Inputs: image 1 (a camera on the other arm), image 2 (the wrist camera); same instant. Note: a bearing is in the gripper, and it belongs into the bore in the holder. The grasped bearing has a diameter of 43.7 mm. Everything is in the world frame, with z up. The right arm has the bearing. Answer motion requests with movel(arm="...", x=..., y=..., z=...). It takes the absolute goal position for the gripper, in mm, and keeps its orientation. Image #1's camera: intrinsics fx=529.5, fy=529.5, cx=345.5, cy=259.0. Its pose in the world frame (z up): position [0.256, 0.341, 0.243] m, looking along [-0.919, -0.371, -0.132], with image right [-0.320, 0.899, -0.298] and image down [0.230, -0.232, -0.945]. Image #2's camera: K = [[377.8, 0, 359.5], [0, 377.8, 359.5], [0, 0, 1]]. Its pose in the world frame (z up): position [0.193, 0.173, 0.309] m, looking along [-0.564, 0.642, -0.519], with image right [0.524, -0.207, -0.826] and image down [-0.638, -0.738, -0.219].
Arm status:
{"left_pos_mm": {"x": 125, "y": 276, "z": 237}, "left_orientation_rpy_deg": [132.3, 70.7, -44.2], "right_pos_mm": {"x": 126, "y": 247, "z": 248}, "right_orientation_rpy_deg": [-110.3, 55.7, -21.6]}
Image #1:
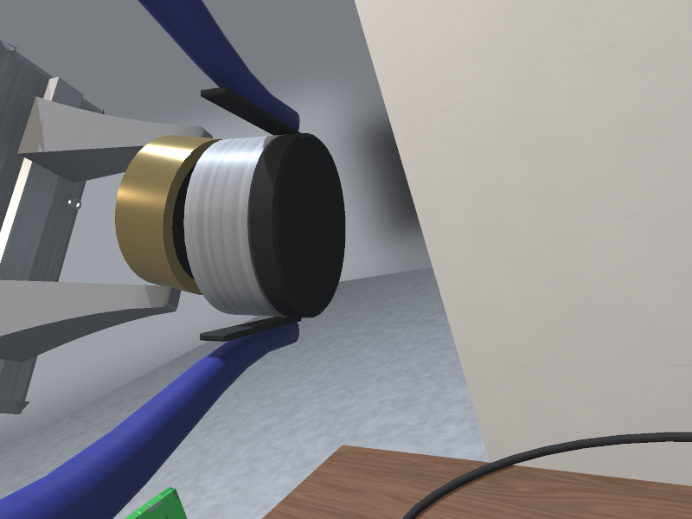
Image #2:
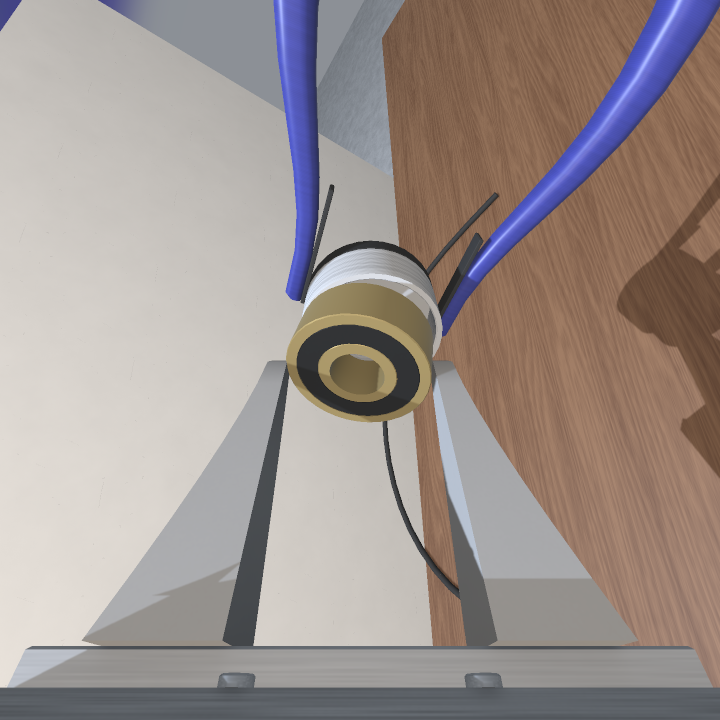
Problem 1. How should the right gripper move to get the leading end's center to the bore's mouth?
movel(arm="right", x=125, y=251, z=244)
